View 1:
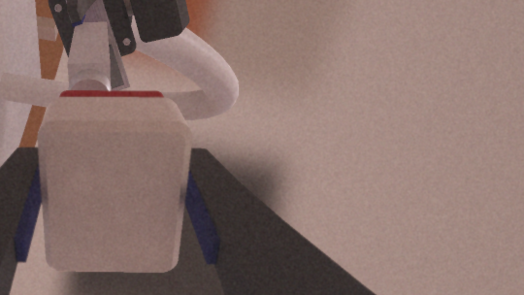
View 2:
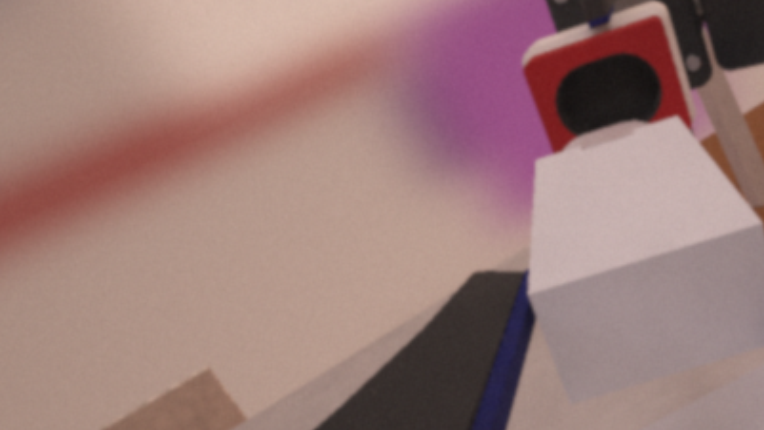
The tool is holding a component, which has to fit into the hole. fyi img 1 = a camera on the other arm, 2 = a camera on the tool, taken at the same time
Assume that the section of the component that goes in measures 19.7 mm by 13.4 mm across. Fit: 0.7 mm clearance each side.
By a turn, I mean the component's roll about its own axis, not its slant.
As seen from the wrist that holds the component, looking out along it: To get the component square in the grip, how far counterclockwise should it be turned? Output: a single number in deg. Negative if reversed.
-17.2
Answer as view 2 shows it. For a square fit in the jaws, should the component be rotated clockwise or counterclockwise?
clockwise
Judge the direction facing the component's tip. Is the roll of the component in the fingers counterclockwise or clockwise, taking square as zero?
clockwise
